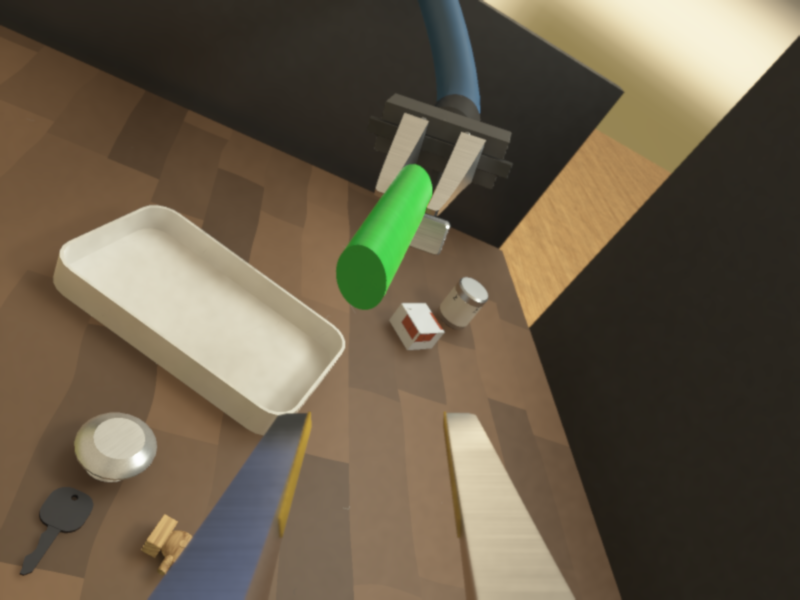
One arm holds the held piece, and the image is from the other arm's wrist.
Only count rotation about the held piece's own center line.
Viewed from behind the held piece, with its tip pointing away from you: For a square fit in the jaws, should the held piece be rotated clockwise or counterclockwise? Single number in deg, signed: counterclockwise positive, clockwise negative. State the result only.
16.9
